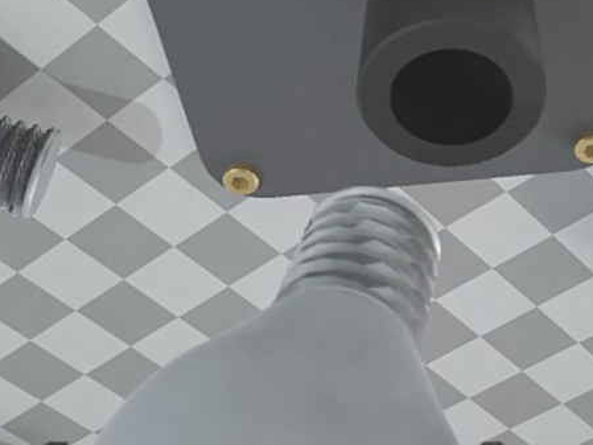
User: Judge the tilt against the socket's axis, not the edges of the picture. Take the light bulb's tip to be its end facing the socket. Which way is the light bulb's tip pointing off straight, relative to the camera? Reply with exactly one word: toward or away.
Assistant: away

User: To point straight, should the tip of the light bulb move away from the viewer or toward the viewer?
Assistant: toward

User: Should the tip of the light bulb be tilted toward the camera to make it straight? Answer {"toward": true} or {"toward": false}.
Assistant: {"toward": true}

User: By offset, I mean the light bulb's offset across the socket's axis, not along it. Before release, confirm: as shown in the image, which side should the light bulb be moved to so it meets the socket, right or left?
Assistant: Right

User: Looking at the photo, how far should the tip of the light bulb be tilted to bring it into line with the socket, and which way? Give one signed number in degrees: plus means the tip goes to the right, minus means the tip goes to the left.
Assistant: -10°

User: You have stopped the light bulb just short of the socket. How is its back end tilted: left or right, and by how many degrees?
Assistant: Left, 10°

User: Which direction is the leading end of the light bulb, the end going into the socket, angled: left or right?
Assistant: right
